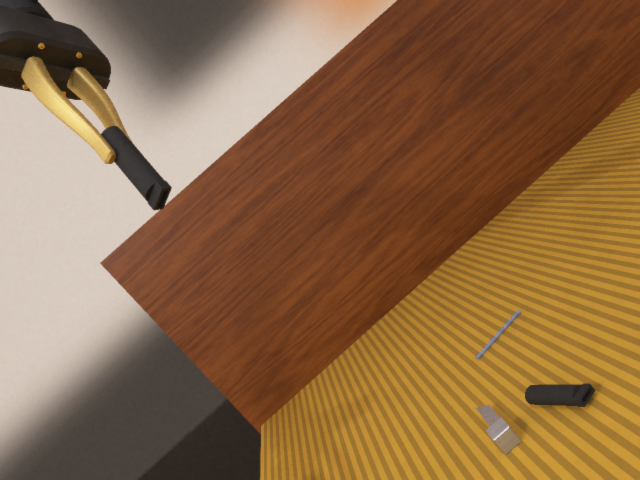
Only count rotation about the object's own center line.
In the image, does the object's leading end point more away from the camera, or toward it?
toward
